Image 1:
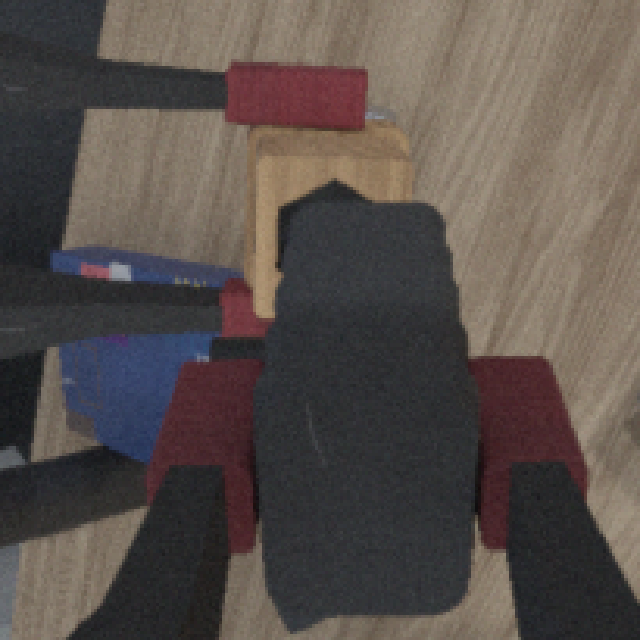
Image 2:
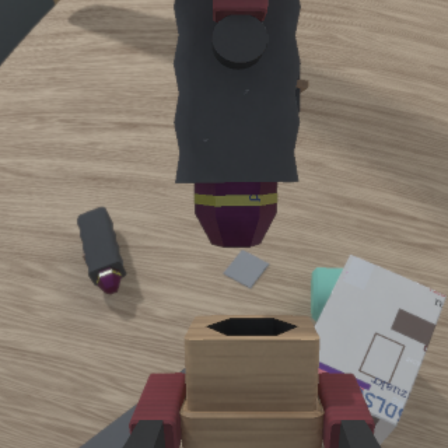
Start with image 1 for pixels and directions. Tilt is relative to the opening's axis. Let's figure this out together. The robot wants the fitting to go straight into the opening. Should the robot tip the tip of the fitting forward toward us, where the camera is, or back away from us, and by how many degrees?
Forward toward us, 2 degrees.
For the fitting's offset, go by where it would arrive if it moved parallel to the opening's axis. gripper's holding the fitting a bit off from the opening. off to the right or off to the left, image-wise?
to the right
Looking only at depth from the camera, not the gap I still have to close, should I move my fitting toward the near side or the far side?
Toward the far side.
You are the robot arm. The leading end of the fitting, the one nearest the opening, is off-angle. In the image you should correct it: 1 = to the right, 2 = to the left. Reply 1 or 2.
2
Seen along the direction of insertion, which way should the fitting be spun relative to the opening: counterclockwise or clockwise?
It should be spun clockwise.
